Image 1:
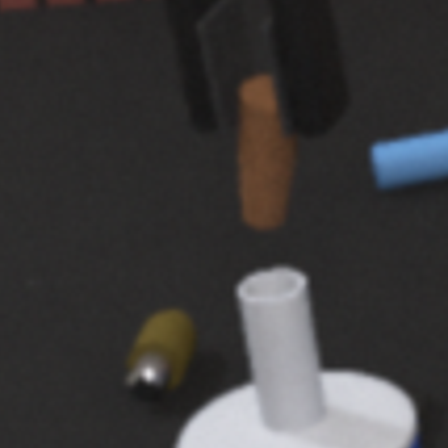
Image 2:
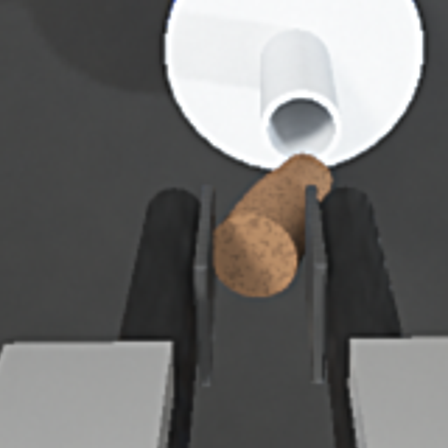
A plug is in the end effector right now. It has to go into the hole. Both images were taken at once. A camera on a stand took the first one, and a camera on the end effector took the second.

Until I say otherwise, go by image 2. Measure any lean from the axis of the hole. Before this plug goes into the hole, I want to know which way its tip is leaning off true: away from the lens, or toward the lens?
Away from the lens
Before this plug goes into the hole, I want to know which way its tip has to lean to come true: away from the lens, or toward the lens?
Toward the lens
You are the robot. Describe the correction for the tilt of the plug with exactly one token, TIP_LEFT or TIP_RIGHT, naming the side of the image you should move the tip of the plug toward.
TIP_LEFT
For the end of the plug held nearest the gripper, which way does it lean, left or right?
left
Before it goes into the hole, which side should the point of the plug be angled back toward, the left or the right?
It should be angled back toward the left.
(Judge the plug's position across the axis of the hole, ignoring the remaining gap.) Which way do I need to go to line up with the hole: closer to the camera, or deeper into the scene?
Closer to the camera.
